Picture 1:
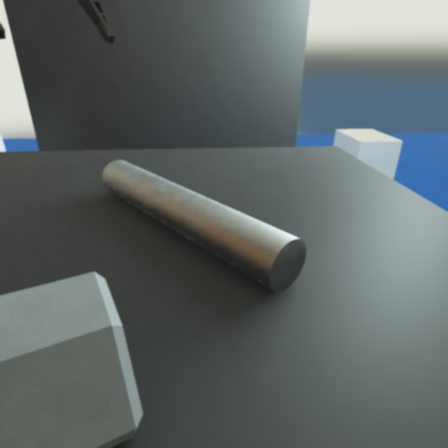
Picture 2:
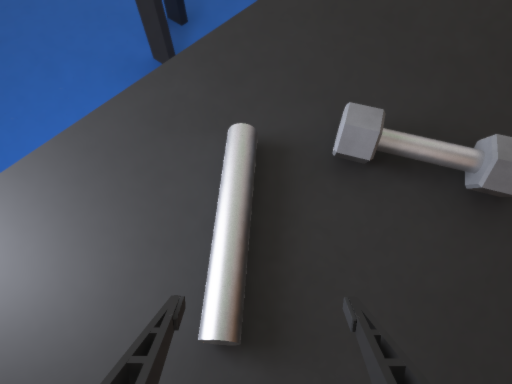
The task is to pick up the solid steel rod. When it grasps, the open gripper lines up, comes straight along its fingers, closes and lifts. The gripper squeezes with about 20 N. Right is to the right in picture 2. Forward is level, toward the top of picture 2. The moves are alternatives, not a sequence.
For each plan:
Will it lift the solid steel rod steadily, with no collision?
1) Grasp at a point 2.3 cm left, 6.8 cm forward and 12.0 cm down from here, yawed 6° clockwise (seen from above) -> No
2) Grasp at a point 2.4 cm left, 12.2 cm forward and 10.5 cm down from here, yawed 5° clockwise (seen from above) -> No
